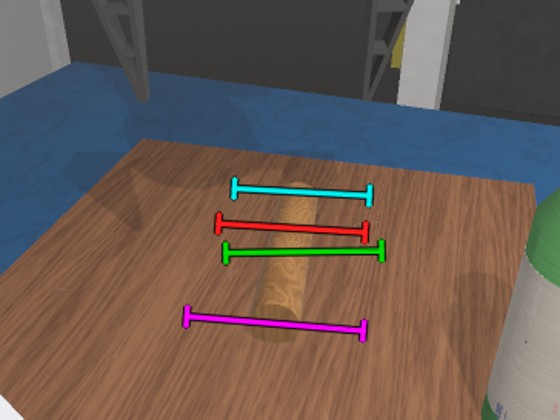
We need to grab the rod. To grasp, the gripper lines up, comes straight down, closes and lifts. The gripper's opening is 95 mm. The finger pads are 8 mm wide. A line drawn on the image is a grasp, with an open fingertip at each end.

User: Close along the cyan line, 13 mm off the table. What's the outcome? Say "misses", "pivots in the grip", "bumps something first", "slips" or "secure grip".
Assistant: misses
